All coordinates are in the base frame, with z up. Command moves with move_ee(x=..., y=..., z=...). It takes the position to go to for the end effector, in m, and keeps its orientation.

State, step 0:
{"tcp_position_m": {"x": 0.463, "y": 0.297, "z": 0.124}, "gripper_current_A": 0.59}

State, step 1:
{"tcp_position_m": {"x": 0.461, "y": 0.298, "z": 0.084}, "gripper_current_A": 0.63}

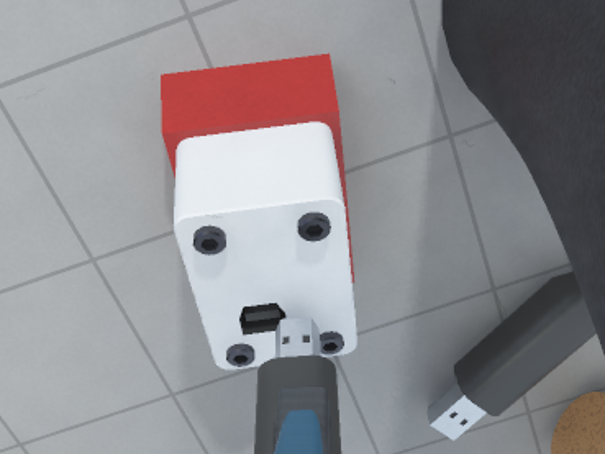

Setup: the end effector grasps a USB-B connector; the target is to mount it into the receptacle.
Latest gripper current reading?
0.63 A
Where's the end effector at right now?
{"x": 0.461, "y": 0.298, "z": 0.084}
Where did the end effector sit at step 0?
{"x": 0.463, "y": 0.297, "z": 0.124}
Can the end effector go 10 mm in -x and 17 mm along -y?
move_ee(x=0.451, y=0.281, z=0.084)
